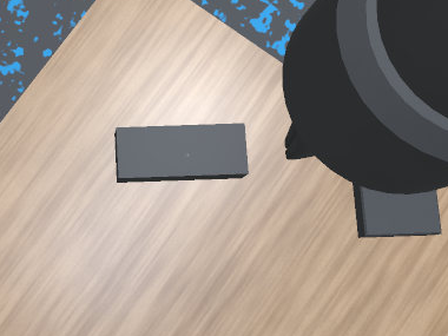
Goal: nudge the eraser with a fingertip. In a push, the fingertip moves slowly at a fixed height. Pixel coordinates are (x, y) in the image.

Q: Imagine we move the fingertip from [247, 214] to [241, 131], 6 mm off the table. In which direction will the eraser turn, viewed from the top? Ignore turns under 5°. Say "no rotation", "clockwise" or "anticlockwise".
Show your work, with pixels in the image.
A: In the image, it goes mostly up.
The center of mass is at [179, 153].
The push's line passes right of the center of mass.
Pushing up, right of the center of mass, turns it counterclockwise.
Answer: anticlockwise
